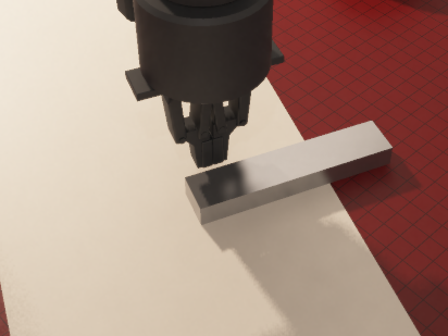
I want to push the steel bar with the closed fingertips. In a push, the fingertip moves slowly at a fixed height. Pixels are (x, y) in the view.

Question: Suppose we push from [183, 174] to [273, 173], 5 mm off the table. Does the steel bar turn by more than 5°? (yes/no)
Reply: yes
